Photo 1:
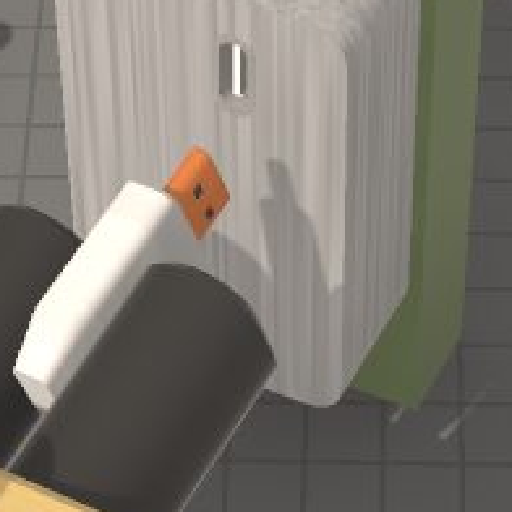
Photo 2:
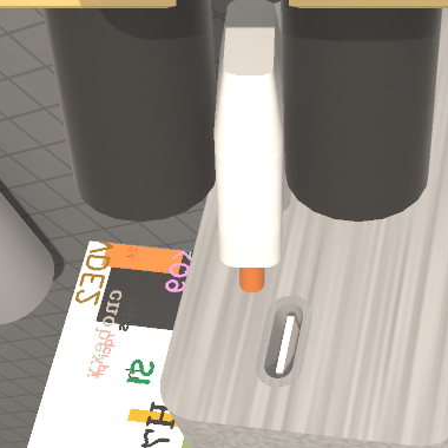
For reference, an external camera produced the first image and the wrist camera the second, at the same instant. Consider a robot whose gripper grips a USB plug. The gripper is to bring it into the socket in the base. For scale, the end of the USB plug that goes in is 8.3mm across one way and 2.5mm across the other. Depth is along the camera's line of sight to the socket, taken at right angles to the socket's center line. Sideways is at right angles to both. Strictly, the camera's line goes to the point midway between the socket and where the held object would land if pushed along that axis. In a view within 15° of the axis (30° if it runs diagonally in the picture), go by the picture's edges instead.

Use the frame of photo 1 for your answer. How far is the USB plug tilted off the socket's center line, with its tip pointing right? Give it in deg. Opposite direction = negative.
1
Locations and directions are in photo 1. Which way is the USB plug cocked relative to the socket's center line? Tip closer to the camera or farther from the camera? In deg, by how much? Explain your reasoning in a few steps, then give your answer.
If it were straight, the USB plug would be seen about 52° from end-on
It's seen about 68° from end-on
Its tail end leans 68 - 52 = 16° farther from the camera, so its tip points closer to the camera
=> 16° closer
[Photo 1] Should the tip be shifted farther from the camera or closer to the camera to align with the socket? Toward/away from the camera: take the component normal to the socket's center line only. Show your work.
Photo 1: tip at (212, 172), socket at (233, 76)
Photo 2: tip at (252, 263), socket at (283, 340)
Let g be the gap along the axis, d the offset away from photo 1's camera, and s the offset to the right in photo 1
s ≈ 3.8 mm
In photo 1 it looks 8.8 mm out along the axis: 0.77 g + 0.64 d - 0.01 s = 8.8
In photo 2 it looks -0.2 mm across the axis (right is positive): 0.81 d - 0.58 s = -0.2
Solving: g = 9.4 mm, d = 2.5 mm
=> closer
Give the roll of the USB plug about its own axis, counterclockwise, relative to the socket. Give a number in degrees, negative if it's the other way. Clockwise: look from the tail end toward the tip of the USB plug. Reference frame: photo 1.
11
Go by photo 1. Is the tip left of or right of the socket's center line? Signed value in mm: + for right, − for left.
3.8
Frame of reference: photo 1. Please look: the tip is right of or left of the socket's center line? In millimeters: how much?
3.8 mm right
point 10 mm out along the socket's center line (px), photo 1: (187, 141)
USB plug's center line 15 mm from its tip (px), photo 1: (127, 289)
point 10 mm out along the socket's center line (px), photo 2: (267, 296)
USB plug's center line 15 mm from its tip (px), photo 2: (251, 156)
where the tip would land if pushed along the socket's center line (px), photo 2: (269, 306)
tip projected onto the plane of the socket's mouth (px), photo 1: (255, 110)
